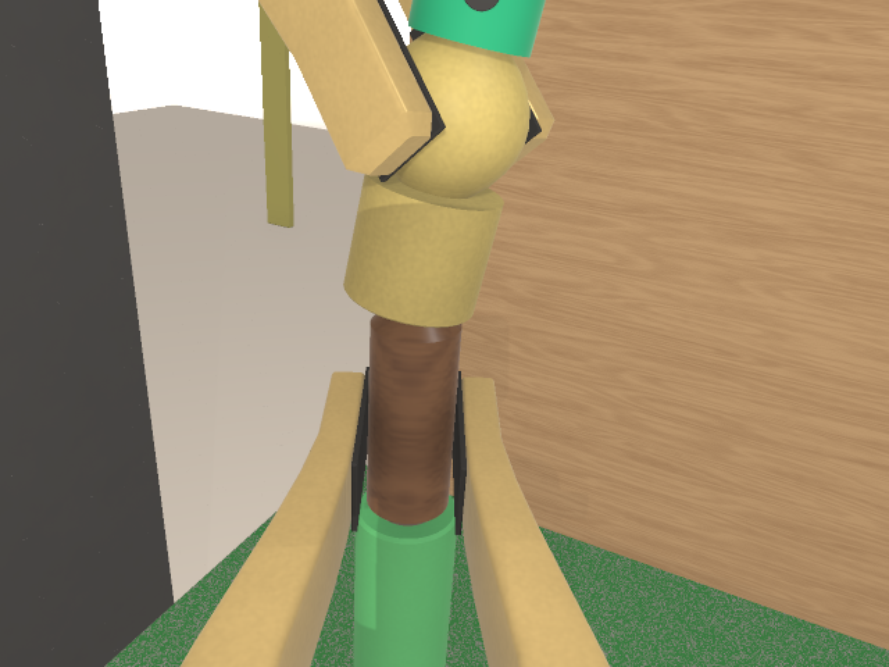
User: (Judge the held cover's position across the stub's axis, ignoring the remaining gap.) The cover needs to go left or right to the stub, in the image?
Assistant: Right
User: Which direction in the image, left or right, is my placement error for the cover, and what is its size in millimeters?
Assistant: Left, 1.3 mm
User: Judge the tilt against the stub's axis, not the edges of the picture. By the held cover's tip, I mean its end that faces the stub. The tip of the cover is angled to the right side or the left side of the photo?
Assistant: It is angled to the left side.
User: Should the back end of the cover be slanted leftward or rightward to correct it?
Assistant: It should be slanted leftward.
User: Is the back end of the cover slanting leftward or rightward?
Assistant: It slants rightward.
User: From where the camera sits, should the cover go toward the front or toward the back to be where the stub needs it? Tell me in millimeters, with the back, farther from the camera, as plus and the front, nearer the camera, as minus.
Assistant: +1.3 mm
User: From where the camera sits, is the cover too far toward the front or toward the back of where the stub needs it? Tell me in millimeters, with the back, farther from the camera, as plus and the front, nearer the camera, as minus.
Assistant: -1.3 mm
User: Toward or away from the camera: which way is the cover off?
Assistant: Toward the camera
